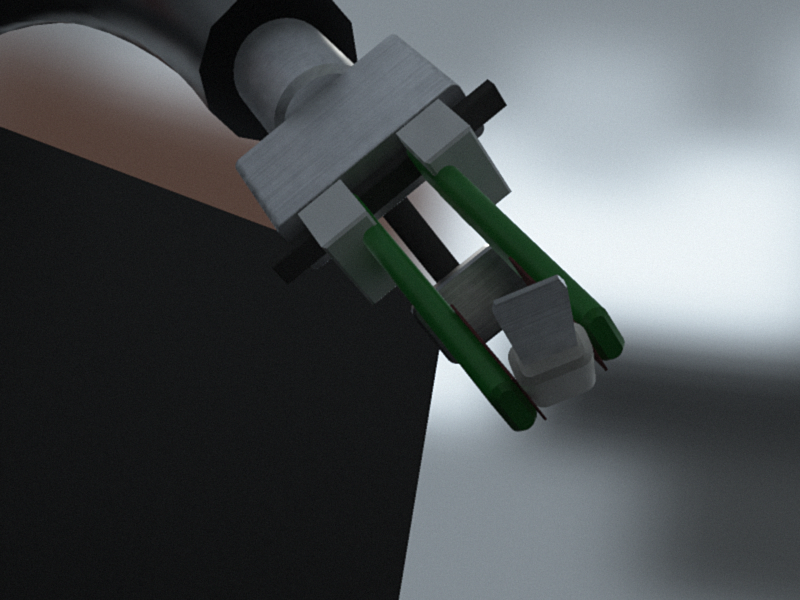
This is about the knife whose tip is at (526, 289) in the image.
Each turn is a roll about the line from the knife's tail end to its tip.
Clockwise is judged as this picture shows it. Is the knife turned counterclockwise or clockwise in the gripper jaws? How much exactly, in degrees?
Clockwise, 17 deg

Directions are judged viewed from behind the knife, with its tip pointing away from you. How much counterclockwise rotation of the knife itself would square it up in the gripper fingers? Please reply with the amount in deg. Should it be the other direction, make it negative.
-17

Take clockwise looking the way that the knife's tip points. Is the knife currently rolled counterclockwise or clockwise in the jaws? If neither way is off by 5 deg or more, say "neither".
Counterclockwise

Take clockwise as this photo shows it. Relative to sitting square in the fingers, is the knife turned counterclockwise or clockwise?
Clockwise
